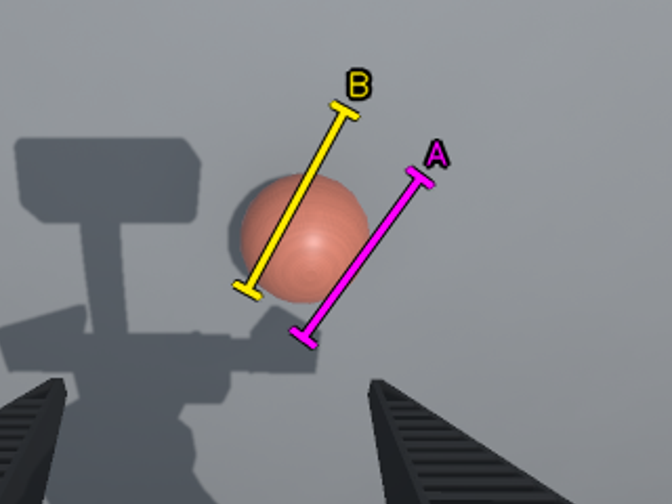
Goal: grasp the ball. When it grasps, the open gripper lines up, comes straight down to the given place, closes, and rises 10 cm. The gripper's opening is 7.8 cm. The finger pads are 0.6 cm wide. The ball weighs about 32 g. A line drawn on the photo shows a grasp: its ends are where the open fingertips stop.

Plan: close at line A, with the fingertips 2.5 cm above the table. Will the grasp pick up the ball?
No.
